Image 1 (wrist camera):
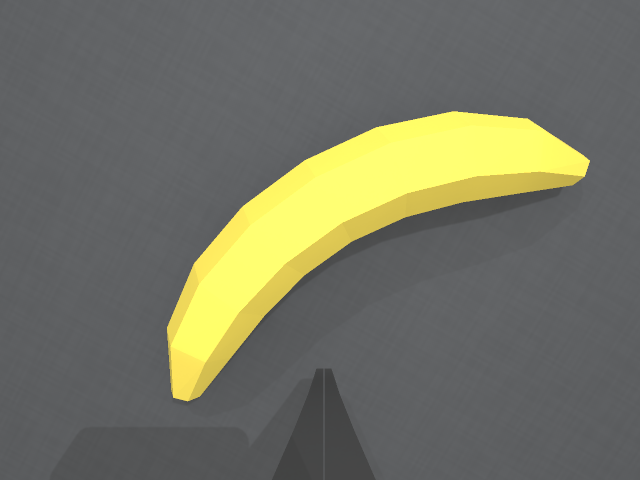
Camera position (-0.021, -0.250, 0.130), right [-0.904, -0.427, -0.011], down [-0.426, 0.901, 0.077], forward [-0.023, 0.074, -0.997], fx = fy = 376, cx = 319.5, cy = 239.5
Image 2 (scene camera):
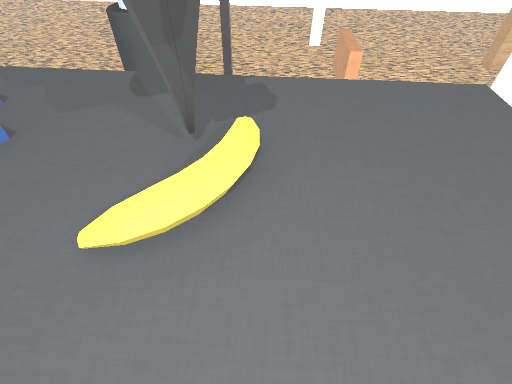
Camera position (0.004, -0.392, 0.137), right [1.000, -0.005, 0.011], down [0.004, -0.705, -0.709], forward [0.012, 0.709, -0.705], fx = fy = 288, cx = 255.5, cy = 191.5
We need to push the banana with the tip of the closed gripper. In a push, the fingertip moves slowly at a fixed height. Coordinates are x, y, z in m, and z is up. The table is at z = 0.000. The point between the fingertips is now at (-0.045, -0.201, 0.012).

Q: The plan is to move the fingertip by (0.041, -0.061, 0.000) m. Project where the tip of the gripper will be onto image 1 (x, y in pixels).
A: (289, 150)

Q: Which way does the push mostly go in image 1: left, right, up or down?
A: up

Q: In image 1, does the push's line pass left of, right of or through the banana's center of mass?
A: Left of it

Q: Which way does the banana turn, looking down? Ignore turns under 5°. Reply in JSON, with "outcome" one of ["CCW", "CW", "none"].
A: {"outcome": "CW"}

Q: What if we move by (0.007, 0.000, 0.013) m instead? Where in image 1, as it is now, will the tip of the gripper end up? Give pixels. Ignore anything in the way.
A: (302, 389)

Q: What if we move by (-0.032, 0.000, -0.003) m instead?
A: (410, 414)

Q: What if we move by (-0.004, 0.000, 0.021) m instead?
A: (338, 421)
